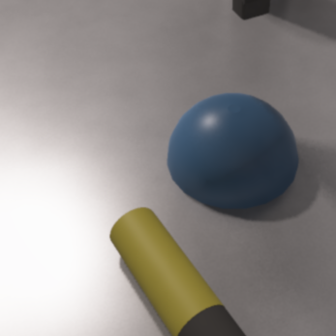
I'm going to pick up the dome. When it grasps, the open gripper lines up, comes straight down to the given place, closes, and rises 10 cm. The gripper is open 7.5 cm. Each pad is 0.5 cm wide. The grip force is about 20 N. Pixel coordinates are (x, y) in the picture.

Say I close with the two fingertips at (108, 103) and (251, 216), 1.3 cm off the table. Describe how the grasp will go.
A finger catches its edge, and pushes it aside.
